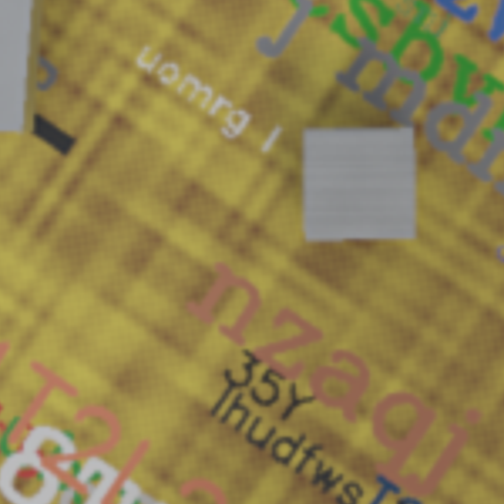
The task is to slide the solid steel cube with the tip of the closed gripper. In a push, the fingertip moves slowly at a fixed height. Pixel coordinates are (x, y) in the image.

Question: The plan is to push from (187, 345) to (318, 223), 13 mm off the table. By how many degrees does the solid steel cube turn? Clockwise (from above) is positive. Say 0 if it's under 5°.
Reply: 0
